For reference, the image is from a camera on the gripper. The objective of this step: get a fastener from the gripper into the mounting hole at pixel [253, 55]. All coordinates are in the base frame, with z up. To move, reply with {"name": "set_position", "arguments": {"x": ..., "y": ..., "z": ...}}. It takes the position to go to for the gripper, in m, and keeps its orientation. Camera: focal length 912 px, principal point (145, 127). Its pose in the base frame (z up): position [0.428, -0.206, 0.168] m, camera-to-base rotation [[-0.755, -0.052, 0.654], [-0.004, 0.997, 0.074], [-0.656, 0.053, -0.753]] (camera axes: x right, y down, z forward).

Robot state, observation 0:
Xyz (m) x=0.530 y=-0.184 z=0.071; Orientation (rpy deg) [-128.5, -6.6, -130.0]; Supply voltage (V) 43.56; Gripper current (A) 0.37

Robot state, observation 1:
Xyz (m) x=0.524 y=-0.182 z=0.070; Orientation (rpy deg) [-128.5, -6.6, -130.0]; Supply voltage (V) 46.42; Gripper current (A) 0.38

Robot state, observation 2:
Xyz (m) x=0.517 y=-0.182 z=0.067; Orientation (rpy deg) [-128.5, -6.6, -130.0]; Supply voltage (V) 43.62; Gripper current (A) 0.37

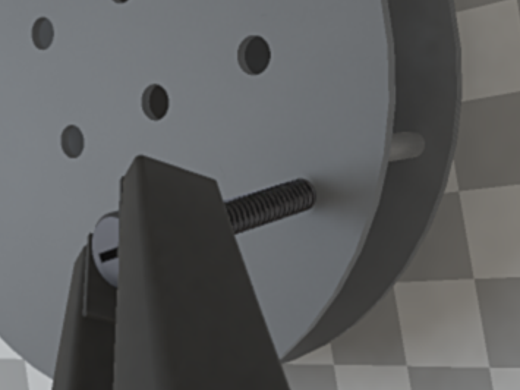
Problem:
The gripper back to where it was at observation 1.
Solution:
{"name": "set_position", "arguments": {"x": 0.524, "y": -0.182, "z": 0.070}}
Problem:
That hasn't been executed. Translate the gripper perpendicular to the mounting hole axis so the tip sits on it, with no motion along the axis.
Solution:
{"name": "set_position", "arguments": {"x": 0.528, "y": -0.206, "z": 0.067}}
